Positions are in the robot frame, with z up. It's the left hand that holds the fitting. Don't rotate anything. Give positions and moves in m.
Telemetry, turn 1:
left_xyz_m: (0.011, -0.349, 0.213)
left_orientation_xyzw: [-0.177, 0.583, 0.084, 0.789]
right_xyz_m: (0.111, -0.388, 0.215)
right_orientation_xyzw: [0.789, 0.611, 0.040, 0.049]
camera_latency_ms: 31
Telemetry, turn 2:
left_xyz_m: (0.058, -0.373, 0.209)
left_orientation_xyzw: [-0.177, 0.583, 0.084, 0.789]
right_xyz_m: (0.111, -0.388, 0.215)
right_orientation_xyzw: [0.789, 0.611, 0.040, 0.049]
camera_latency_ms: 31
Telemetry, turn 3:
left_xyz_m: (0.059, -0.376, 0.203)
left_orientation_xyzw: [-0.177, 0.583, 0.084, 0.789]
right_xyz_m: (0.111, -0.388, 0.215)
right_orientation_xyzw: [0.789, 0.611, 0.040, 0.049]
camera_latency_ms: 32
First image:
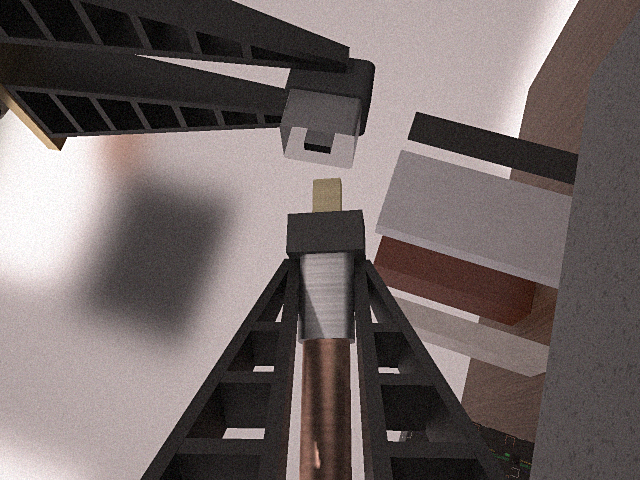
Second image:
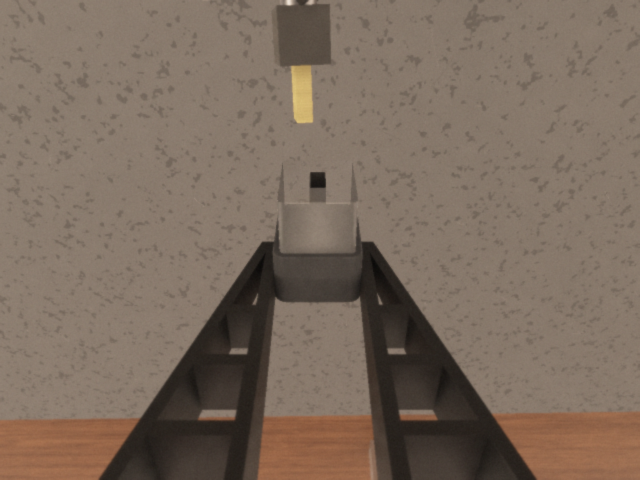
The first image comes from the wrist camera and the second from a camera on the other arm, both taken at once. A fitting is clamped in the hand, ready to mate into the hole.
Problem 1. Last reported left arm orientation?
[-0.177, 0.583, 0.084, 0.789]
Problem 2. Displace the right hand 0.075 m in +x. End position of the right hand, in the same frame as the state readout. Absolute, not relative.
(0.186, -0.388, 0.215)
